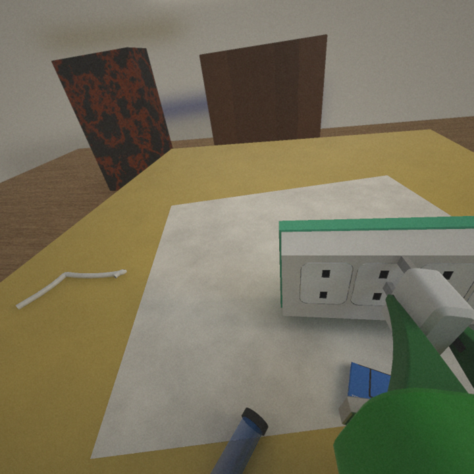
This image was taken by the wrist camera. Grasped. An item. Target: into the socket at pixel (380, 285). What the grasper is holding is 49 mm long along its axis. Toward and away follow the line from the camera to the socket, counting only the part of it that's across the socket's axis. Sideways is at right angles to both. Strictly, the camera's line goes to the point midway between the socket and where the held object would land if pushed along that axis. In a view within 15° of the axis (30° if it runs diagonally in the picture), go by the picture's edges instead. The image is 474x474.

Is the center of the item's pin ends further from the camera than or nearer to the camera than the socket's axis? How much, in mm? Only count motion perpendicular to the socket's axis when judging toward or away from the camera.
Nearer, 9.8 mm
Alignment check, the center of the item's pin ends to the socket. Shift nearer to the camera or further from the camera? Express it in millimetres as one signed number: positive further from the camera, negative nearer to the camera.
9.8
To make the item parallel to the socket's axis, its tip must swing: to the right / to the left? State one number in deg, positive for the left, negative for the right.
-4.6
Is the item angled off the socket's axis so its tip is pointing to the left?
Yes
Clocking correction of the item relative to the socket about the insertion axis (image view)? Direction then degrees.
CCW 11.5 deg
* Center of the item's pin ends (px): (394, 272)
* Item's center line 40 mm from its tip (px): (429, 324)
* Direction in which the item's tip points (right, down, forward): [0.08, -0.55, 0.83]
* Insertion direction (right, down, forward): [0.14, -0.59, 0.80]
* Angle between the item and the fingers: 0.0°
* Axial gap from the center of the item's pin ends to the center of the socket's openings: 1.0 mm
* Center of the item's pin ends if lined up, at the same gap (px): (380, 287)
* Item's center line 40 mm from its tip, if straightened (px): (422, 326)
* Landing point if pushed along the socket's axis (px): (393, 271)
